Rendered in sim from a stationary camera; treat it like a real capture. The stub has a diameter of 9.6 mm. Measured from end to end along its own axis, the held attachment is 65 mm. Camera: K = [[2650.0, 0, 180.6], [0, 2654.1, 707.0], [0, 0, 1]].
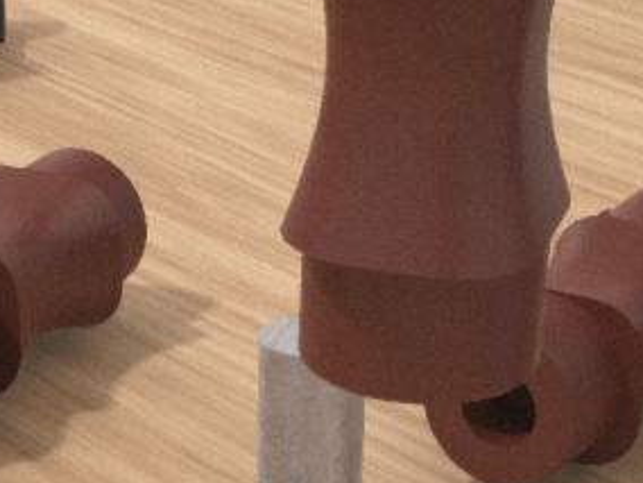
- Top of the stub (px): (312, 336)
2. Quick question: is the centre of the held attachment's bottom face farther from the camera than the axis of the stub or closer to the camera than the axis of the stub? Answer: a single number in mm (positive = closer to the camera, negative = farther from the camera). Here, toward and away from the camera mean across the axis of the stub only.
9
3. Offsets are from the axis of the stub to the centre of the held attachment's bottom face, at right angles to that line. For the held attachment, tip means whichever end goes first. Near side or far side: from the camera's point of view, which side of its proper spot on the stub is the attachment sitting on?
Near side
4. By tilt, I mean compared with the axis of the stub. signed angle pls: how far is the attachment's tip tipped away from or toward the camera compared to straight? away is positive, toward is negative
+2°
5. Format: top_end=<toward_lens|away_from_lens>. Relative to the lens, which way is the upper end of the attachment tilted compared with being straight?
top_end=toward_lens
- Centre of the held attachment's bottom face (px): (418, 353)
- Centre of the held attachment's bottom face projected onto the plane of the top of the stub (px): (417, 379)
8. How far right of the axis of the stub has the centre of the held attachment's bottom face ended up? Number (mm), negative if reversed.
9
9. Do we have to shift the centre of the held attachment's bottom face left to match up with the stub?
Yes
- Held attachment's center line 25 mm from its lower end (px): (437, 64)
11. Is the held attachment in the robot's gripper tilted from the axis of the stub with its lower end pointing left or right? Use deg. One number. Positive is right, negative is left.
-1
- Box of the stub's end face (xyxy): [258, 316, 366, 356]
